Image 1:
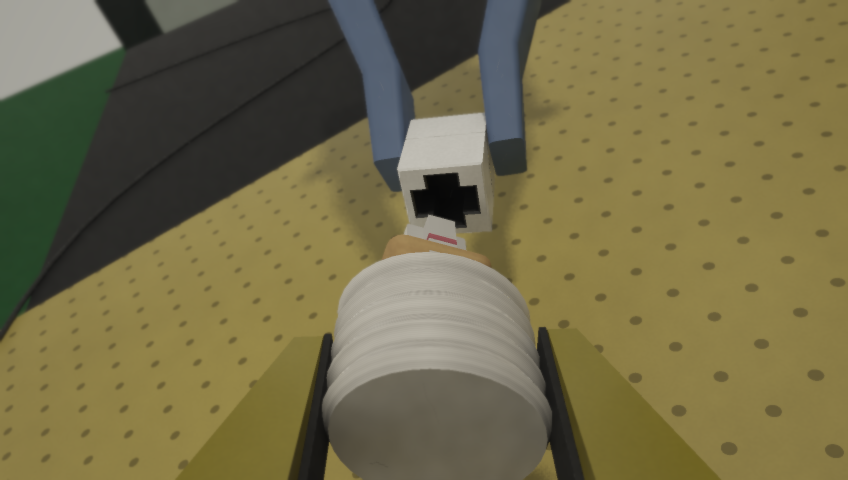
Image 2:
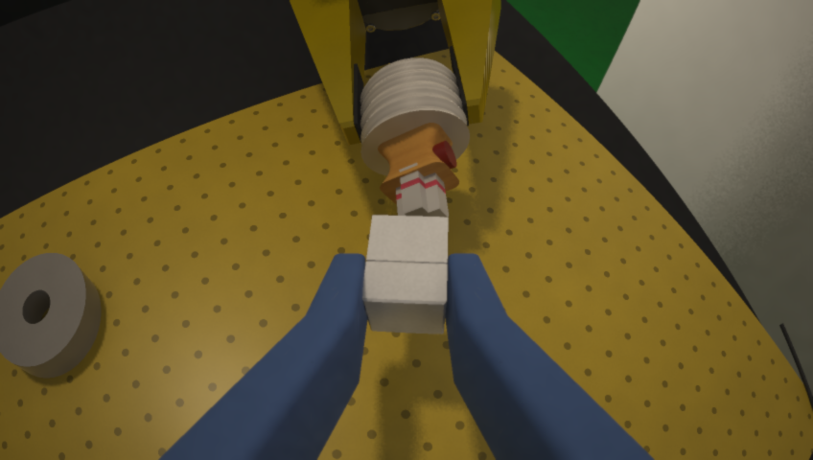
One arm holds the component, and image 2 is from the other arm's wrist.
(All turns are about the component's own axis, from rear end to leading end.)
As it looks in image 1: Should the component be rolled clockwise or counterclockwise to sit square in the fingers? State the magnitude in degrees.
Counterclockwise, 19.6 degrees
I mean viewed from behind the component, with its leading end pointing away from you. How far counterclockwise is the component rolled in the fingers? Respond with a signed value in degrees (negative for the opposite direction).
-19.6
